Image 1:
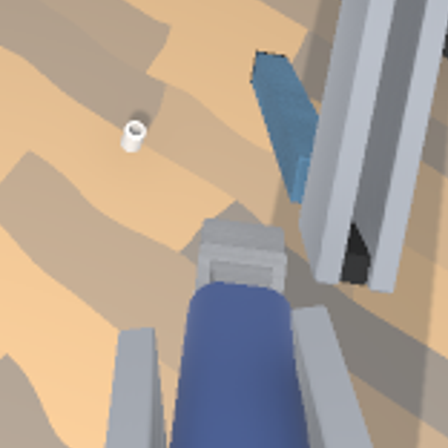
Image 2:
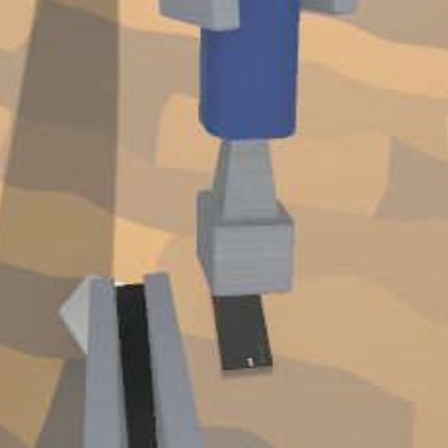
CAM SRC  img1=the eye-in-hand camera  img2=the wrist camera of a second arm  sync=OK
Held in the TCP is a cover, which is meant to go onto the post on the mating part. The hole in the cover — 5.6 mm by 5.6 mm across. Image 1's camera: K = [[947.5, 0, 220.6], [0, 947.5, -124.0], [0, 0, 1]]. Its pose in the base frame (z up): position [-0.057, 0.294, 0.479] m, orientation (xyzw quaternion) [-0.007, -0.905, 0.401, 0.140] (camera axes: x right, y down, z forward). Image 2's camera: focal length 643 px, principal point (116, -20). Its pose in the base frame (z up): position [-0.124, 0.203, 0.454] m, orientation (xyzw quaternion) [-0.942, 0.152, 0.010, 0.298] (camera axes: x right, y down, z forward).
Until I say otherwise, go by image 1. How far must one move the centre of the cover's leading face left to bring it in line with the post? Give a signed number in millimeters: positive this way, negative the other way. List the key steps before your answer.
Leading end at (239, 262), post at (354, 269)
Gap along the axis ≈ 1.0 mm
Pushed straight on, it lands at (238, 260)
Its miss has a component of 108.5 px left
Scale that way ≈ 5.75 px/mm
Offset = 108.5 / 5.75 = 18.9 mm
Final answer: -18.9
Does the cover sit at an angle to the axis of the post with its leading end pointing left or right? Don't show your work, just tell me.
Right
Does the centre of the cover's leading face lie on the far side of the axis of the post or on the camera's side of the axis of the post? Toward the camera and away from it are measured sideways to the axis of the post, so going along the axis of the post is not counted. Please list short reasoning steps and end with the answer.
Image 1: leading end at (239, 262), post at (354, 269)
Image 2: leading end at (241, 271), post at (130, 292)
Let g be the gap along the axis, d the offset away from image 1's camera, and s the offset to the right in image 1
s ≈ -18.9 mm
In image 1 it looks -8.4 mm out along the axis: 0.44 g + 0.89 d + 0.11 s = -8.4
In image 2 it looks 1.7 mm out along the axis: 0.86 g + 0.45 d - 0.23 s = 1.7
Solving: g = 0.9 mm, d = -7.5 mm
Final answer: Camera's side
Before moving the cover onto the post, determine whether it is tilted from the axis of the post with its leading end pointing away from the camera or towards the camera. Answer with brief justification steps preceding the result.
Leading end at (239, 262)
50 mm back along its center line: (237, 420)
If it were straight, that would be at (267, 444)
The difference has a component of 30.8 px towards the camera
At about 8.13 px/mm, that's 30.8 / 8.13 = 3.8 mm
Its tail end leans asin(3.8 / 50) = 4° that way, so its leading end points away from the camera
Final answer: Away
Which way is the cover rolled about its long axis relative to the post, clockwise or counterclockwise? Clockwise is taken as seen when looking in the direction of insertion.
Counterclockwise
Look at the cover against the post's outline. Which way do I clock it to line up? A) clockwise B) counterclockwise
A
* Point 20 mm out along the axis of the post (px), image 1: (378, 327)
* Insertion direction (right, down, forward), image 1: [-0.05, -0.03, 1.00]
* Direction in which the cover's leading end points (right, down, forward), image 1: [0.02, 0.03, 1.00]
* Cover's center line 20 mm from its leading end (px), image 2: (244, 165)
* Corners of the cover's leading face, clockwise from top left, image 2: (195, 252), (267, 249), (293, 293), (212, 297)
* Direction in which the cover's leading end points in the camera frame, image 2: [0.00, 0.99, 0.12]
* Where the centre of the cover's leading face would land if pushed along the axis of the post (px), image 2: (242, 277)
